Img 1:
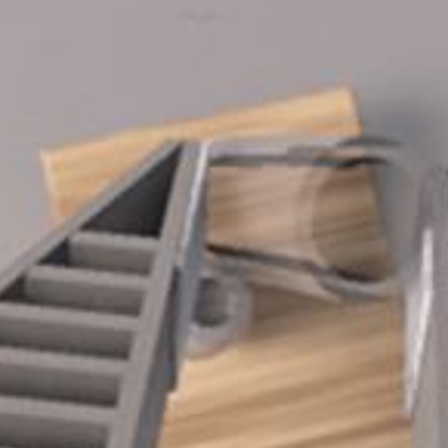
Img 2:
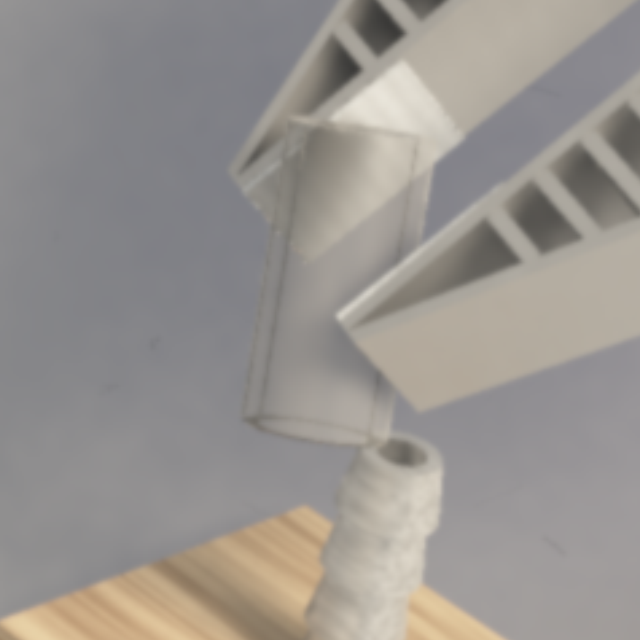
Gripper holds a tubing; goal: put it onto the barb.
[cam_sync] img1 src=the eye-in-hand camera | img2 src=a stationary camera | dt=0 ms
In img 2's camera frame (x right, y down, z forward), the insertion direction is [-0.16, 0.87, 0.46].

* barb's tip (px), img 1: [209, 302]
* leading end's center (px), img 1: [233, 205]
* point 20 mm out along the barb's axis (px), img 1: [223, 288]
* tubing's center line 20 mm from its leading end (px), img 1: [317, 214]
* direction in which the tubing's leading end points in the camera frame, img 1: [-0.41, -0.04, 0.91]
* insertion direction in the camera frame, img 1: [-0.10, 0.13, 0.99]
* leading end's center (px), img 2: [313, 431]
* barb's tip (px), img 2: [401, 452]
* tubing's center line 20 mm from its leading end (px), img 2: [345, 230]
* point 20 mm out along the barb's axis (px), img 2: [449, 277]
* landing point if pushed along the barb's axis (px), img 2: [307, 453]
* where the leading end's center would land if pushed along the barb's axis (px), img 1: [231, 209]

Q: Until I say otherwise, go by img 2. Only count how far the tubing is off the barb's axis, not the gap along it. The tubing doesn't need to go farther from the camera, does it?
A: Yes, it does.

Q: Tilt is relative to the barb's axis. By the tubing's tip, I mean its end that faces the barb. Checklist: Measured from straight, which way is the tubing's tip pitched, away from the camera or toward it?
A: The tip is pitched 19.9° toward the camera.

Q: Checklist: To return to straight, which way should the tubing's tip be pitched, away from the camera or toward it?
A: The tip should be pitched 19.9° away from the camera.

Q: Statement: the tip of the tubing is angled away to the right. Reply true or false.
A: true

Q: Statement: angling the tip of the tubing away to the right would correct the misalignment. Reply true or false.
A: false

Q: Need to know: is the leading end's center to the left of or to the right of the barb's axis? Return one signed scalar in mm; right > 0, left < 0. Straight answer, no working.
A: -9

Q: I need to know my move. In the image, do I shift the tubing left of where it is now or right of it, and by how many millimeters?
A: Right of it, 9 mm

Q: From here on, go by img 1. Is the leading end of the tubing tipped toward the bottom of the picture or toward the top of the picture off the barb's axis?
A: up

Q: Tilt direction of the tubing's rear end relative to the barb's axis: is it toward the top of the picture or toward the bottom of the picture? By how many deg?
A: 9.2° down
